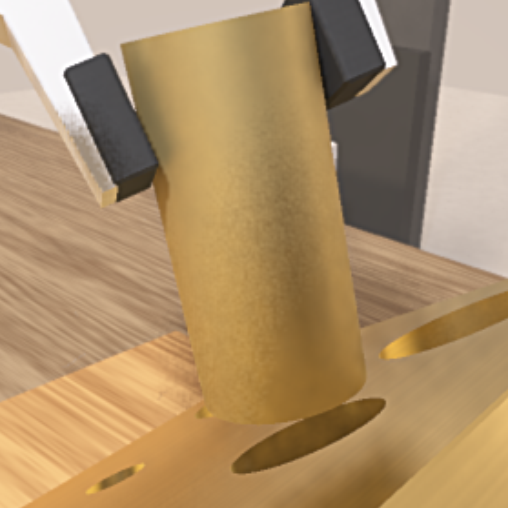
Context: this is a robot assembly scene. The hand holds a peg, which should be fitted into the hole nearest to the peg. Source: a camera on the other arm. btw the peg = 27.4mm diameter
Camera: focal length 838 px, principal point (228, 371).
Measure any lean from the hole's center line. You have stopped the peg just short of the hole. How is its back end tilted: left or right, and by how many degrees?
Right, 12.2°

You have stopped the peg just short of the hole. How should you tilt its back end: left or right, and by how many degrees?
Left, 12.2°

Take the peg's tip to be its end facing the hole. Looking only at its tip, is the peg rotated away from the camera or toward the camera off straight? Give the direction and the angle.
Away from the camera, 16.0°

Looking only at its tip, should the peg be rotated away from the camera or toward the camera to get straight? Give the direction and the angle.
Toward the camera, 16.0°
